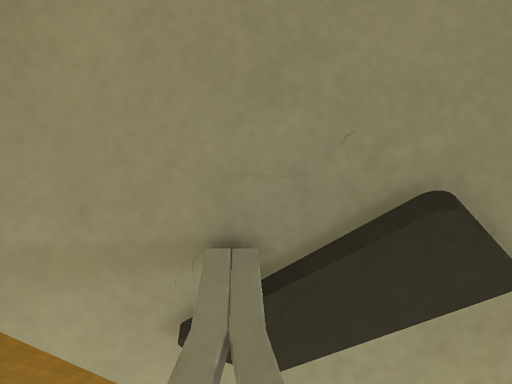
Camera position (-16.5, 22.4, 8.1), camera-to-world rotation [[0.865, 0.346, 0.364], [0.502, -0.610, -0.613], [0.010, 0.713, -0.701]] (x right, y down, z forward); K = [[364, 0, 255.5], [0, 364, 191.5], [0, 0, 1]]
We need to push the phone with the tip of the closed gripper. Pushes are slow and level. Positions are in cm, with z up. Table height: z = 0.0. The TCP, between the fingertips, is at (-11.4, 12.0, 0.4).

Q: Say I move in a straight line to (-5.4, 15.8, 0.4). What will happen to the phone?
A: It slides, and turns clockwise by about 25° (seen from above).
